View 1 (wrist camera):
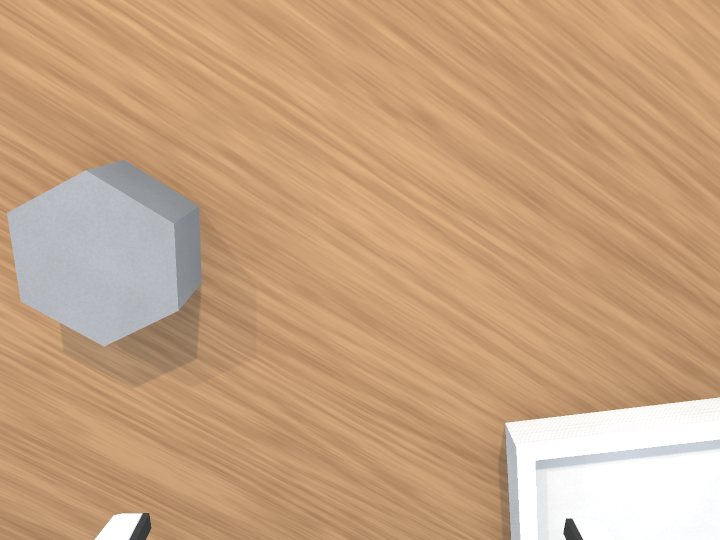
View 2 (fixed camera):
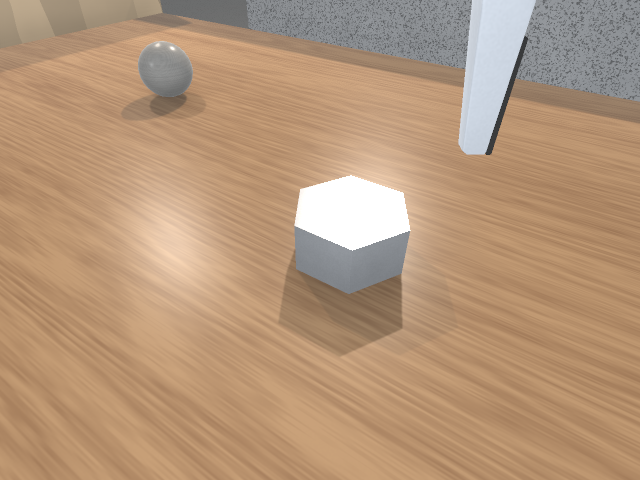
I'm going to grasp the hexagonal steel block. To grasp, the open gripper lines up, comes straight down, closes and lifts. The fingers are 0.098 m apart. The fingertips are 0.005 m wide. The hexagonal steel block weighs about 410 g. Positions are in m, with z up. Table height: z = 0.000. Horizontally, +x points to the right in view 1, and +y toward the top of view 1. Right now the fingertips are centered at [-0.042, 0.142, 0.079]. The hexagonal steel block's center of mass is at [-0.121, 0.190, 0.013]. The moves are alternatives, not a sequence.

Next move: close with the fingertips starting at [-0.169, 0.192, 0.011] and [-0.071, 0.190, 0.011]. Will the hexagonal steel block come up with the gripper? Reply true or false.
true

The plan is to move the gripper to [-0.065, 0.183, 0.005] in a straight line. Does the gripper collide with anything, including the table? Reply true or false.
true

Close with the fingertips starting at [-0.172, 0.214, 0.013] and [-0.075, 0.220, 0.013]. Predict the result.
A finger catches its edge, and pushes it aside.

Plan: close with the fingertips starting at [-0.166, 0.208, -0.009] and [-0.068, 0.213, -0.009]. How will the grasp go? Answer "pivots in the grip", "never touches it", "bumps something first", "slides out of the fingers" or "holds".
bumps something first

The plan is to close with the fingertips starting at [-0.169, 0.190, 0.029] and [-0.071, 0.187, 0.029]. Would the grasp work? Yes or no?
No

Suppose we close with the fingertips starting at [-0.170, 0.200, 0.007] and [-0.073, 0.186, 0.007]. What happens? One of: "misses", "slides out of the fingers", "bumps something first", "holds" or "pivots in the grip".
holds

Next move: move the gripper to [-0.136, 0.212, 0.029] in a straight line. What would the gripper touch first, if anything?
Nothing

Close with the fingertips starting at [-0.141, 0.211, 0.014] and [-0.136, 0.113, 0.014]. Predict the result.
It slips out as the fingers close.

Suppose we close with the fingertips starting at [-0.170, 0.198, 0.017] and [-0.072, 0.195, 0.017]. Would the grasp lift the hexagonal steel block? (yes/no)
yes

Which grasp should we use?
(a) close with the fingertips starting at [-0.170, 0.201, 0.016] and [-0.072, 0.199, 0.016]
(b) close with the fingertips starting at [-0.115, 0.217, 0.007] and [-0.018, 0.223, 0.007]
(a)

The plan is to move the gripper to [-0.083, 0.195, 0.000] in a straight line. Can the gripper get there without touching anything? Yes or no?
No

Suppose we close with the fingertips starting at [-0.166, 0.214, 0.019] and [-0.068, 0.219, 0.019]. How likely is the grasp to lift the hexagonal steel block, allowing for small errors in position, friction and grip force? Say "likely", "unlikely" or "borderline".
unlikely

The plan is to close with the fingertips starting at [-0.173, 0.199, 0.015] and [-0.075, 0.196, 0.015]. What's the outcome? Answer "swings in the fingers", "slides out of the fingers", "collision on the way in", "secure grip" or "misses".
secure grip

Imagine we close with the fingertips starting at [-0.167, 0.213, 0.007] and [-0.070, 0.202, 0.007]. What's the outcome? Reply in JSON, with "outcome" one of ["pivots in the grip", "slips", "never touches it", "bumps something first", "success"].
{"outcome": "slips"}
